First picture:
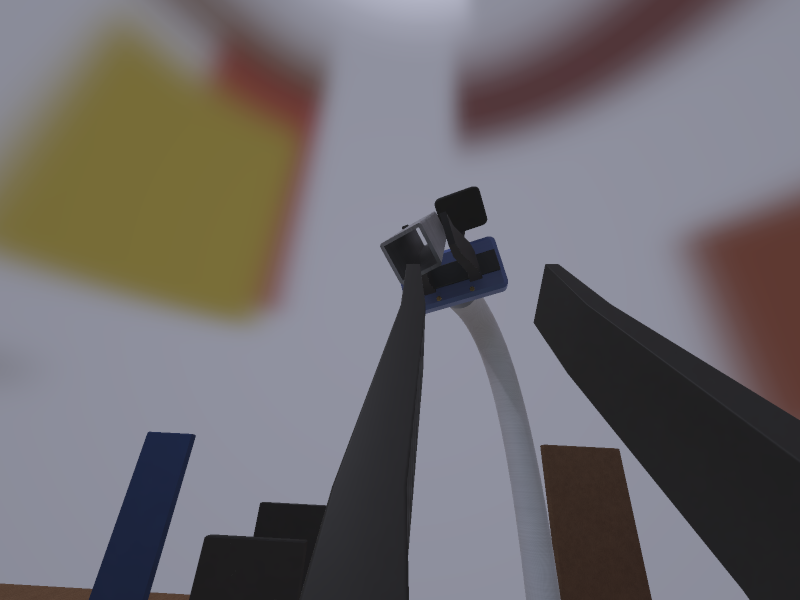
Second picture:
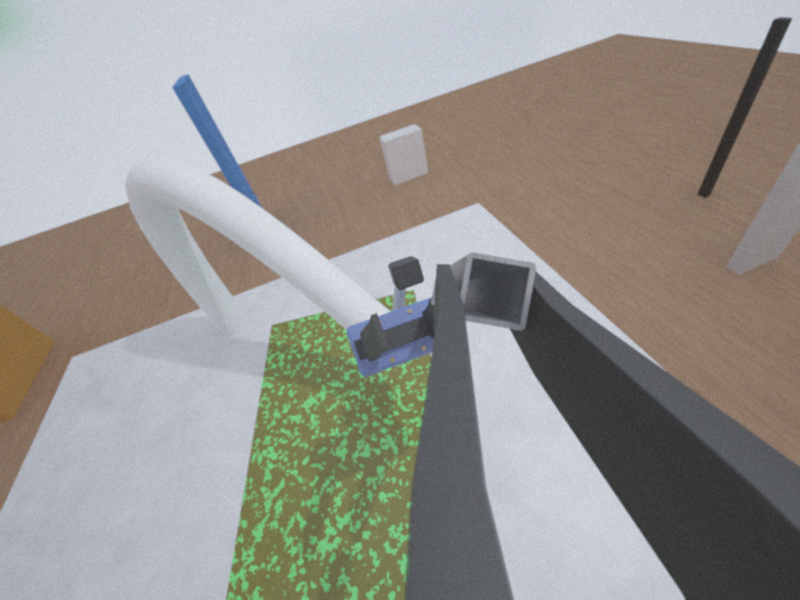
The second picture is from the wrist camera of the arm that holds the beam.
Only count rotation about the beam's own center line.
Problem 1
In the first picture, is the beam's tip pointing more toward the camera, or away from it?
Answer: Toward

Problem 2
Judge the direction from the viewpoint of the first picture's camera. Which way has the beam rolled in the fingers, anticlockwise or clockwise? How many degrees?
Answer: 10 deg anticlockwise

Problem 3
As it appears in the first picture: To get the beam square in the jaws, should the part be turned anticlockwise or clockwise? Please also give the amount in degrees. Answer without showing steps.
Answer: 10 deg clockwise
